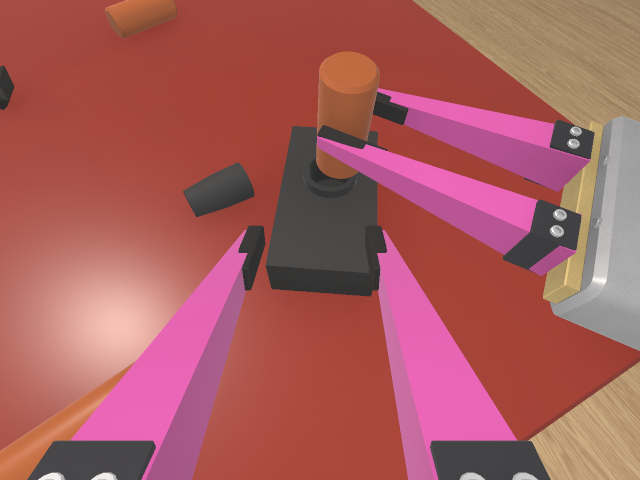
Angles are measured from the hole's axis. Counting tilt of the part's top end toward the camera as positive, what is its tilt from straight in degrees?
6°

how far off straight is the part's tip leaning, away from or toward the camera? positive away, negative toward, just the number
+6°

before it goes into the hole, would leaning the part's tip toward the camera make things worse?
no

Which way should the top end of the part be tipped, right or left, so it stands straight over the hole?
It should be tipped left.

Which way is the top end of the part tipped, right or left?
It's tipped right.

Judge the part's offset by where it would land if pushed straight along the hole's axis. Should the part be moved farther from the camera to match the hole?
Yes

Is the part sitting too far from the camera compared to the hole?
No

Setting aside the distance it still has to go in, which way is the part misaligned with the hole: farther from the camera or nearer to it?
Nearer

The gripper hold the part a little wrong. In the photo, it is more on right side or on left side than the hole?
Right side
